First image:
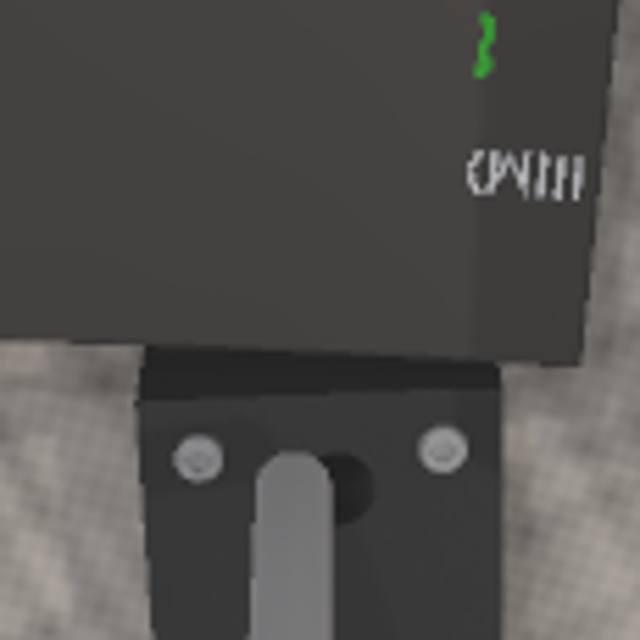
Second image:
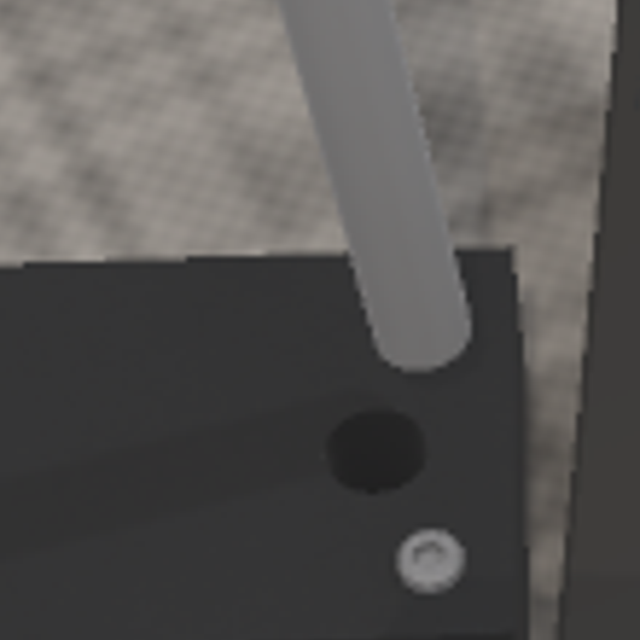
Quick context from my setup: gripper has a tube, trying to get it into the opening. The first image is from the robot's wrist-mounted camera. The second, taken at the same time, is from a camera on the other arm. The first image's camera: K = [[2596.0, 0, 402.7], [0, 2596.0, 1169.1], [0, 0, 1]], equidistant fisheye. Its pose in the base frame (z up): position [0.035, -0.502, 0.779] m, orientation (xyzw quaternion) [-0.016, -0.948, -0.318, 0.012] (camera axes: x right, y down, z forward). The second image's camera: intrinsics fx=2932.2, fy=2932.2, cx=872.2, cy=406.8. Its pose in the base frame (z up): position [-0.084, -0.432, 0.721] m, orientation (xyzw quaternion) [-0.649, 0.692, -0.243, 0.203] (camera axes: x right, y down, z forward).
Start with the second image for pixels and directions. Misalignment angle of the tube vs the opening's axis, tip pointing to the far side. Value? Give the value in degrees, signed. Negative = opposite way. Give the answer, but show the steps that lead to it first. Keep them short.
Tip at (423, 332)
20 mm back along its center line: (368, 129)
If it were straight, that would be at (394, 129)
The difference has a component of 4.6 px to the far side
At about 12.05 px/mm, that's 4.6 / 12.05 = 0.4 mm
Its rear end leans asin(0.4 / 20) = 1° that way, so its tip points to the near side
So: -1

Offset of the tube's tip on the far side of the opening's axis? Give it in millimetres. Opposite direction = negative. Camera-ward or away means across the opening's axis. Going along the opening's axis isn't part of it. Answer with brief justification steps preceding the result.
The second image: tip at (423, 332), opening at (376, 450)
The first image: tip at (293, 485), opening at (337, 489)
Let g be the gap along the axis, d the offset away from the second image's camera, and s the offset to the right in the second image
s ≈ 4.3 mm
In the second image it looks 7.3 mm out along the axis: 0.6 g + 0.8 d - 0.01 s = 7.3
In the first image it looks -3.8 mm across the axis (right is positive): -0.99 d - 0.15 s = -3.8
Solving: g = 8.0 mm, d = 3.2 mm
So: 3.2

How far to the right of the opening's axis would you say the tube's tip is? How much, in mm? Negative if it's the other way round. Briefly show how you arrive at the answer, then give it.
Tip at (423, 332), opening at (376, 450)
Gap along the axis ≈ 8.0 mm
Pushed straight in, it lands at (433, 404)
Its miss has a component of 63.4 px right
Scale that way ≈ 14.76 px/mm
Offset = 63.4 / 14.76 = 4.3 mm
So: 4.3

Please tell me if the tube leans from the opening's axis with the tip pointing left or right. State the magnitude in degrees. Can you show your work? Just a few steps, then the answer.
Tip at (423, 332)
20 mm back along its center line: (368, 129)
If it were straight, that would be at (394, 129)
The difference has a component of 25.1 px left
At about 16.47 px/mm, that's 25.1 / 16.47 = 1.5 mm
Its rear end leans asin(1.5 / 20) = 4° that way, so its tip points right
So: right, 4 degrees
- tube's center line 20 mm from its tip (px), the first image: (290, 594)
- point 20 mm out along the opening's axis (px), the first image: (339, 577)
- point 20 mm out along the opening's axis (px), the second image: (344, 263)
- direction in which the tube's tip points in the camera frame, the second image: [0.04, 0.60, 0.80]
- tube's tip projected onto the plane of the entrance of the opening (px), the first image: (293, 452)
